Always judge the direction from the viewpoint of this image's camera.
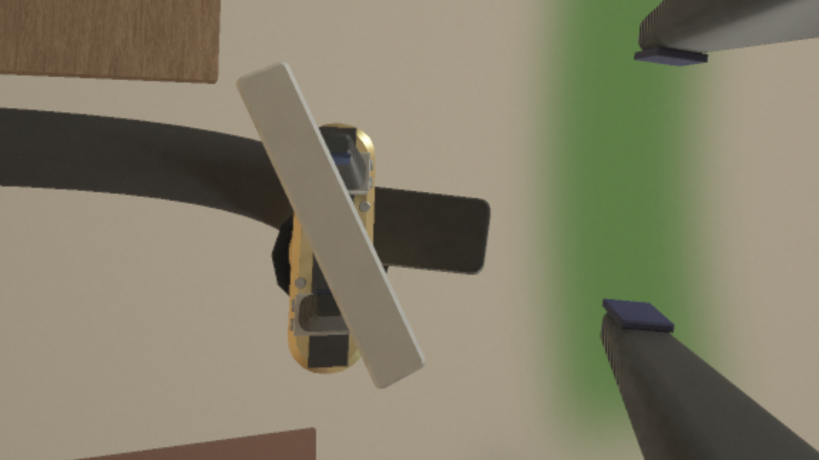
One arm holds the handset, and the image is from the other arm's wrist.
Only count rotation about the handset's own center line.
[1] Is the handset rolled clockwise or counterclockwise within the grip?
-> Counterclockwise
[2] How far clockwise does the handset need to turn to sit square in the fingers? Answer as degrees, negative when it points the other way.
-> 26
